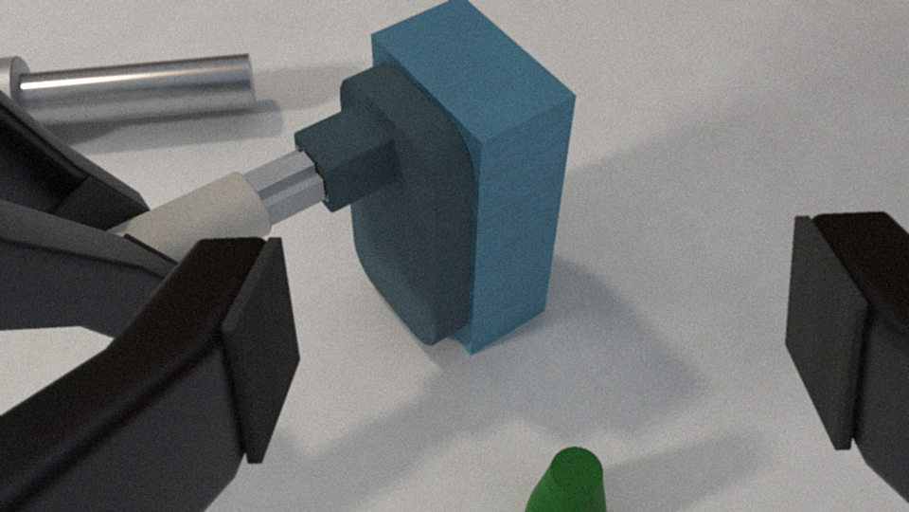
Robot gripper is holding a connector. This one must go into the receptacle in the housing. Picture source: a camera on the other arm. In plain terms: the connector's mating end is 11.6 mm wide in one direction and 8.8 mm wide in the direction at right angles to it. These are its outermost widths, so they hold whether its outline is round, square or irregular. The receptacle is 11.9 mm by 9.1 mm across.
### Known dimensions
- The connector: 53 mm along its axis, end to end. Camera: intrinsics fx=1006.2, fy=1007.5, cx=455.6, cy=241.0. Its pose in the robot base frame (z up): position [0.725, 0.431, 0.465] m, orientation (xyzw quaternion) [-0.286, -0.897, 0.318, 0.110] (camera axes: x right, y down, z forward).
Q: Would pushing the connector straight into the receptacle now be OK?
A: Yes. It's lined up and straight, so push it straight in.
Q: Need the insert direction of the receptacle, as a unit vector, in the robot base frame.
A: [-1.00, 0.00, 0.00]
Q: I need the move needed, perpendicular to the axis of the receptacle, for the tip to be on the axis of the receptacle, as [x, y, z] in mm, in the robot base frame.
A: [0.0, 0.0, 0.0]
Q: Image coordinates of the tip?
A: (311,174)
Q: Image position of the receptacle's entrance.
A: (312,173)
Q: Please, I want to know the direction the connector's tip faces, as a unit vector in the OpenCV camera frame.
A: [0.81, -0.44, 0.38]
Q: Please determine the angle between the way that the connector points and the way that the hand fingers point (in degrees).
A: 61.8°
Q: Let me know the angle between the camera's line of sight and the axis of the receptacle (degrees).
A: 73.1°
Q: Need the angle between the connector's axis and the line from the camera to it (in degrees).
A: 73.0°
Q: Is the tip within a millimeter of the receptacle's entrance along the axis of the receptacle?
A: yes
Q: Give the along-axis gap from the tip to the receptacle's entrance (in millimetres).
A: 0.2 mm
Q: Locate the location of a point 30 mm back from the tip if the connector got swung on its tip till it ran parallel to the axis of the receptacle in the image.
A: (192,231)
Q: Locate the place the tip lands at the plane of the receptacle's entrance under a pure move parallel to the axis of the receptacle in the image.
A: (312,173)
